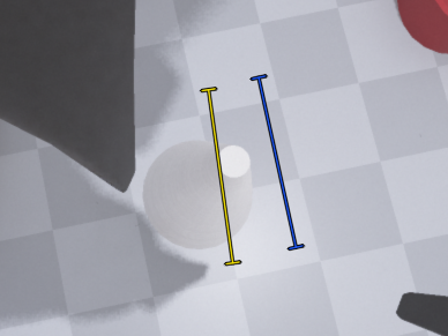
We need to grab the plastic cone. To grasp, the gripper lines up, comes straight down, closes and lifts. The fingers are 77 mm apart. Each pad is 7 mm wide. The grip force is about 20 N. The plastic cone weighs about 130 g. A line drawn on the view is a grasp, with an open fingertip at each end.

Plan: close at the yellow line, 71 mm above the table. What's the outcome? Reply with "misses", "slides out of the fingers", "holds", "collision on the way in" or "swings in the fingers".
holds
